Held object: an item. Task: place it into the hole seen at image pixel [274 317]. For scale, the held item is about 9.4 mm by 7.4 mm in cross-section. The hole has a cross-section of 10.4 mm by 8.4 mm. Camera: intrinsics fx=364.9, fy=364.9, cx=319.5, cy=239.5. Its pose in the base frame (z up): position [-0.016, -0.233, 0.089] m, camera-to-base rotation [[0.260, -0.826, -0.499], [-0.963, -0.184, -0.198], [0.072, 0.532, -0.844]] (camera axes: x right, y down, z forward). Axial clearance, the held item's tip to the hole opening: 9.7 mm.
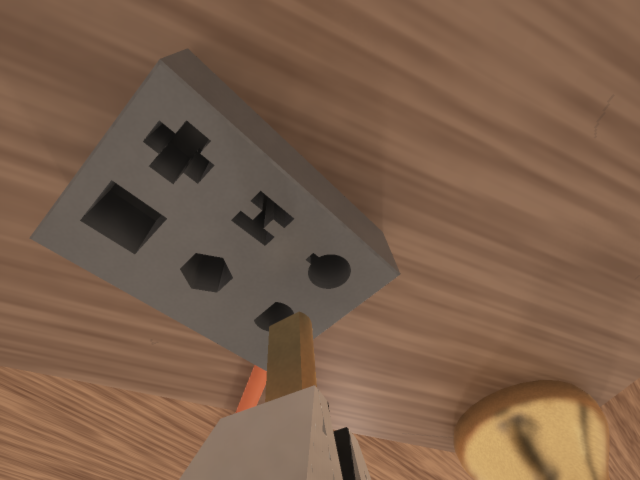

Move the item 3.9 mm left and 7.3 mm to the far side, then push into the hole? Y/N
No. Twist the item 14° counterclockwise, as seen from its tail end. Then make that move, and push it straight in.
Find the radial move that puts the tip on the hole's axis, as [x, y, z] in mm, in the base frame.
[-7.9, 2.5, 0.0]
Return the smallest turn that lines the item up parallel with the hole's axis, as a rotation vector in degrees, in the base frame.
[0, 0, 0]
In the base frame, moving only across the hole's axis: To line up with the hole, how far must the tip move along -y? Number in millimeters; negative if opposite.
-2.5
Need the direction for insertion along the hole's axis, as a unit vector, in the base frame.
[0.00, 0.00, -1.00]
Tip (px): (290, 324)
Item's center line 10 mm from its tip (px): (291, 360)
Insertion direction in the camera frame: [-0.07, -0.53, 0.84]
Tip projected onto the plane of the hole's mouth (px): (290, 295)
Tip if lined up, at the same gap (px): (272, 347)
